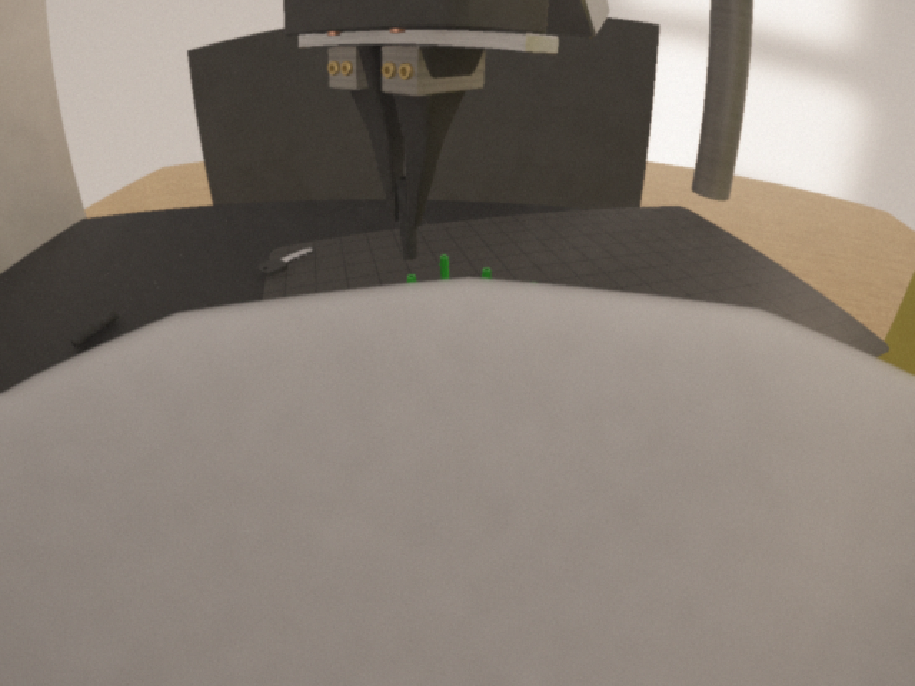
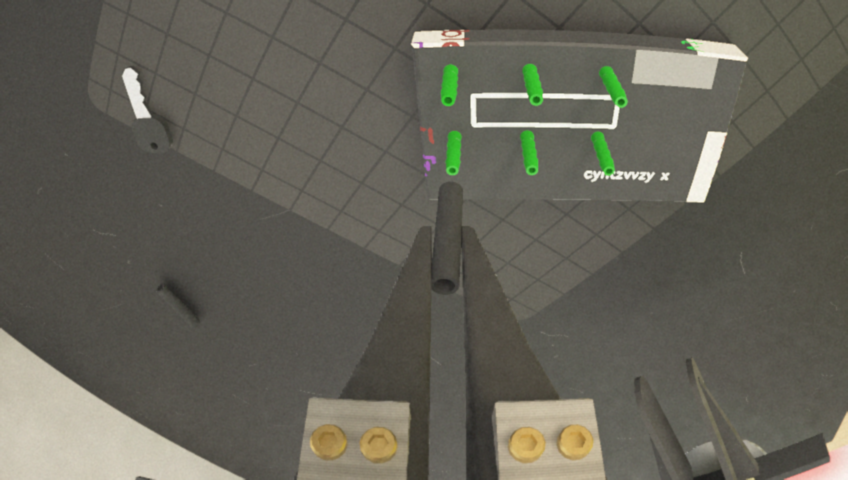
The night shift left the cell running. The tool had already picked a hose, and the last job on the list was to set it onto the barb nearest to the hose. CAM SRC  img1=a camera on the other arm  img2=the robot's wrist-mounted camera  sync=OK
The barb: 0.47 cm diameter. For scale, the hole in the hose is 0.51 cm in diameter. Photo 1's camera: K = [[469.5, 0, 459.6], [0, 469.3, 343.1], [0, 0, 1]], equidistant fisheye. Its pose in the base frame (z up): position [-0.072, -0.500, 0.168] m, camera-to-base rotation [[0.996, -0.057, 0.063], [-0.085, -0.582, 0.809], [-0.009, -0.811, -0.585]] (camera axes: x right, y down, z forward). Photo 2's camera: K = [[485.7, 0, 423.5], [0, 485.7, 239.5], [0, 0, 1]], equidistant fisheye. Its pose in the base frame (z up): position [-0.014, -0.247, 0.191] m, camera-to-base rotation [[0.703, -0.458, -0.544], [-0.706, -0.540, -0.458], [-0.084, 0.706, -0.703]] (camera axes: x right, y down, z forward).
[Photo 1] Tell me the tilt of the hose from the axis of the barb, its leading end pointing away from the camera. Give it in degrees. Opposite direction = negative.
0
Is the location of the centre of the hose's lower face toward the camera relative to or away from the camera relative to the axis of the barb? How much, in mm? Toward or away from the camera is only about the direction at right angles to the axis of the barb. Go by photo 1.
away, 0.1 mm
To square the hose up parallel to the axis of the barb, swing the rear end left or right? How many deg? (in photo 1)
0°
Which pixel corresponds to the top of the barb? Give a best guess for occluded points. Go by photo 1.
x=411, y=276
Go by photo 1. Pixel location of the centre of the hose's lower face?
x=410, y=256
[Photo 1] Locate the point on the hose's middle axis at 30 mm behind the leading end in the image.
x=406, y=192
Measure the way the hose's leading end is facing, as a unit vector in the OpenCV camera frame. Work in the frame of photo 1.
[0.01, 0.81, 0.58]
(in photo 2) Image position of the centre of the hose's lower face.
x=451, y=190
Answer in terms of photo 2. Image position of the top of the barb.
x=452, y=170
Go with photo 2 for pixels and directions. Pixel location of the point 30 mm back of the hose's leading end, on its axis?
x=445, y=266
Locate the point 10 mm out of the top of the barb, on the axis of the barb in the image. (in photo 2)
x=451, y=190
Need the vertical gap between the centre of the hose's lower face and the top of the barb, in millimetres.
9.9 mm
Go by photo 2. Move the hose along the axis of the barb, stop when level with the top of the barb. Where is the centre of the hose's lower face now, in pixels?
x=452, y=170
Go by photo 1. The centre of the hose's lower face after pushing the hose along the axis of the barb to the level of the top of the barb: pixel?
x=411, y=276
